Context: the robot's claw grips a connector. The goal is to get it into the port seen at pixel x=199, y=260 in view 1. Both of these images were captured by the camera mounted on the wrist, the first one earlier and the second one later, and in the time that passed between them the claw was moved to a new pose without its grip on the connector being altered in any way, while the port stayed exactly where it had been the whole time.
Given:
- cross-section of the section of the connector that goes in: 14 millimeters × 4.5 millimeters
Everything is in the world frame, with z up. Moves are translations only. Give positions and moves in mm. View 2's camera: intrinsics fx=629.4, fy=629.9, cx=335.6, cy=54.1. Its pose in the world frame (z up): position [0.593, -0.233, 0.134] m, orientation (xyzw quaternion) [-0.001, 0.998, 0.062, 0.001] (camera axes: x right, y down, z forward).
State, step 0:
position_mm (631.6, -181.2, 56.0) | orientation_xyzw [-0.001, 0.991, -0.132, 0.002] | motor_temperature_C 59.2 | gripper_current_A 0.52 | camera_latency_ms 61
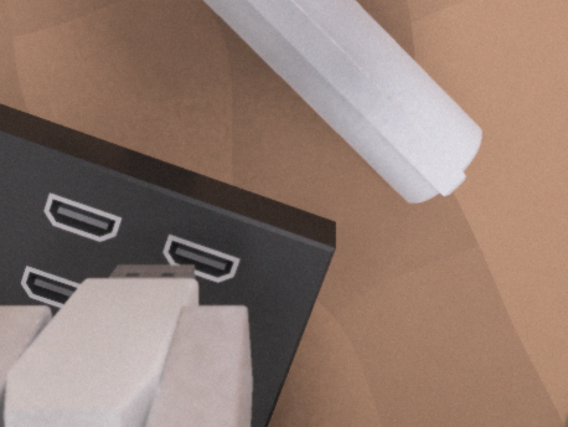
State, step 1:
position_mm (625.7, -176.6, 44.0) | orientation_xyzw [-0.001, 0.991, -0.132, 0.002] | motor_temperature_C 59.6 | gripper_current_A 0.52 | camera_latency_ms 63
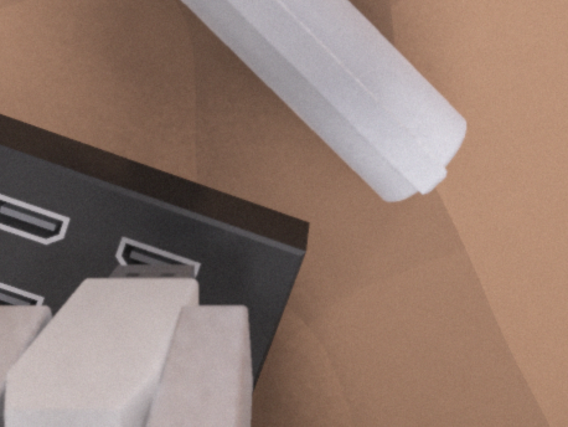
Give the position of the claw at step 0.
(631.6, -181.2, 56.0)
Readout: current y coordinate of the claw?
-176.6
